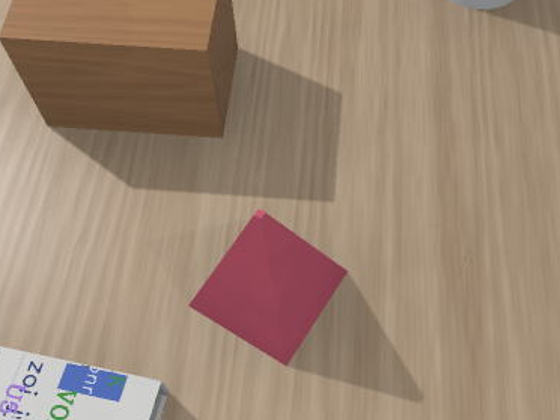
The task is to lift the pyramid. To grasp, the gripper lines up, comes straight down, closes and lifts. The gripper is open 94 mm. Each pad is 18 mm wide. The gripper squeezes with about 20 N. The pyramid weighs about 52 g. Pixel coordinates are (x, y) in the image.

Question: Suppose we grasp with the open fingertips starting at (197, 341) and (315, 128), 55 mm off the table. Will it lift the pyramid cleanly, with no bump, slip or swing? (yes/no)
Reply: yes
